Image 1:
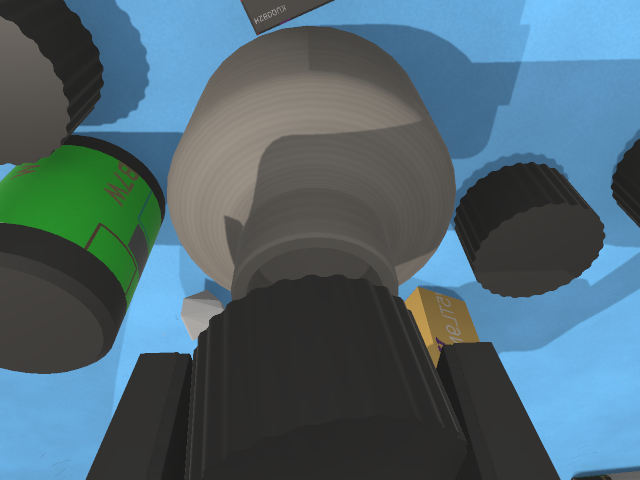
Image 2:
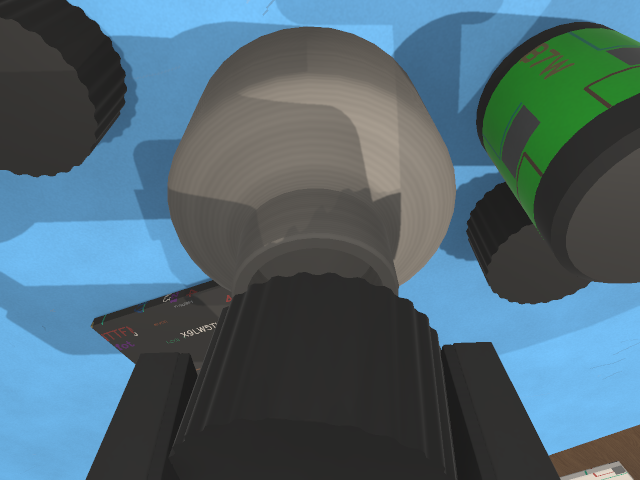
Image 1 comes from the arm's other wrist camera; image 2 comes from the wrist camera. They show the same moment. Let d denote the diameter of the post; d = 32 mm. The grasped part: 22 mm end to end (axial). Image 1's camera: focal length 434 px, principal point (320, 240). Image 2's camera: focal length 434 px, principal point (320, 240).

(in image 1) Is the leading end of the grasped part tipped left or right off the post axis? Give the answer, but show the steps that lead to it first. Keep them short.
Leading end at (308, 354)
10 mm back along its center line: (317, 408)
If it were straight, that would be at (308, 409)
The difference has a component of 8.8 px right
At about 6.57 px/mm, that's 8.8 / 6.57 = 1.3 mm
Its rear end leans asin(1.3 / 10) = 7° that way, so its leading end points left
Answer: left
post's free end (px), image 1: (315, 299)
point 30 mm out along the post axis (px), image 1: (320, 462)
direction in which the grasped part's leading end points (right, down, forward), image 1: [-0.16, -0.63, 0.76]
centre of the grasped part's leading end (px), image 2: (325, 351)
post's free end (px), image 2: (315, 299)
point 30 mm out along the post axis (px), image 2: (320, 462)
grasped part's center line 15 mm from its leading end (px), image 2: (316, 439)
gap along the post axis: 12.1 mm
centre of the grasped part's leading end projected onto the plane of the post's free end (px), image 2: (323, 298)
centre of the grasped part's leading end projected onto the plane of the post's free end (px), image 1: (307, 300)
